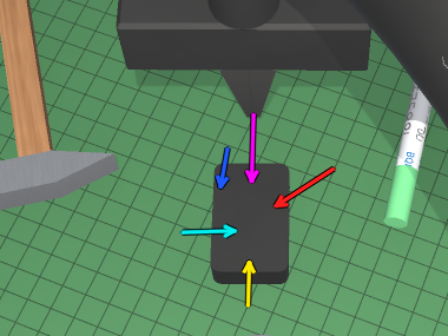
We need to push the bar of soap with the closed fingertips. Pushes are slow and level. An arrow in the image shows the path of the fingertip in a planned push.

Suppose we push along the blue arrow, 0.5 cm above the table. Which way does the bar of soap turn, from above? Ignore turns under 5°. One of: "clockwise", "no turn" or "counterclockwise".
counterclockwise
